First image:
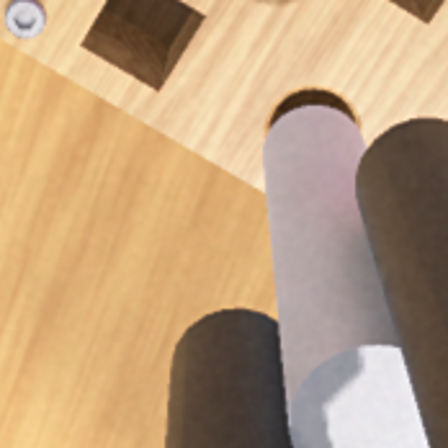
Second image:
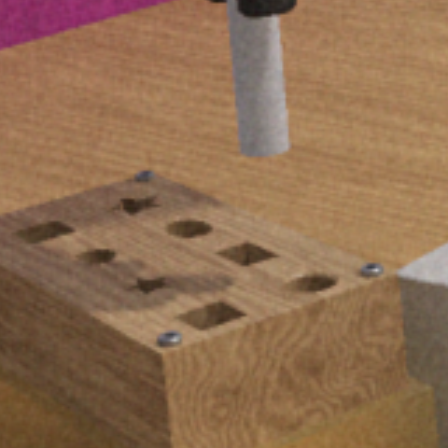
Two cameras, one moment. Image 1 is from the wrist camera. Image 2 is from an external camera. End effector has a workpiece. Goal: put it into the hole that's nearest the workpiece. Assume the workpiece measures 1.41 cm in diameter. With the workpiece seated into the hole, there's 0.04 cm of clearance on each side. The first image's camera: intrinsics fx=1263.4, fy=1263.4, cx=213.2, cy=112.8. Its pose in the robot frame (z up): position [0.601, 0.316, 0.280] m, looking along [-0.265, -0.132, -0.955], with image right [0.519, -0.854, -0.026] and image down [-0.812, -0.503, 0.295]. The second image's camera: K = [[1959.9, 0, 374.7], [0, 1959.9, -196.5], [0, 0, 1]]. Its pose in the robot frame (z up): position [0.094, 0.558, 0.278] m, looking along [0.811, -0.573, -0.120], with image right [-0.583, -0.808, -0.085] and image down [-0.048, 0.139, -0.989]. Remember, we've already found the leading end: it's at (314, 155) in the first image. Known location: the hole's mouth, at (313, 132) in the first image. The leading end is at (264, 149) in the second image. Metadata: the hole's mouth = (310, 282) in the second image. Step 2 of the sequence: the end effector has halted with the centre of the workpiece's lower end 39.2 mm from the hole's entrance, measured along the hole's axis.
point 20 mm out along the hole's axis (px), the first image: (319, 172)
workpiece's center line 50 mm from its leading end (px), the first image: (350, 320)
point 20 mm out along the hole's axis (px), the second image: (303, 214)
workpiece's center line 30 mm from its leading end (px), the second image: (255, 45)
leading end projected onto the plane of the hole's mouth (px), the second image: (277, 282)
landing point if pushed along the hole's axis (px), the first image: (302, 78)
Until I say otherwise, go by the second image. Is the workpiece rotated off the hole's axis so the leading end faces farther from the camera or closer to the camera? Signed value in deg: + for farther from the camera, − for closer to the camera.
-1
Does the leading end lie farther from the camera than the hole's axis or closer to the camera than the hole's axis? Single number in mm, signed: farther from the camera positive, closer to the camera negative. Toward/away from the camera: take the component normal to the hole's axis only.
2.5
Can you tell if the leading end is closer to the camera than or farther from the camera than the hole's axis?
farther
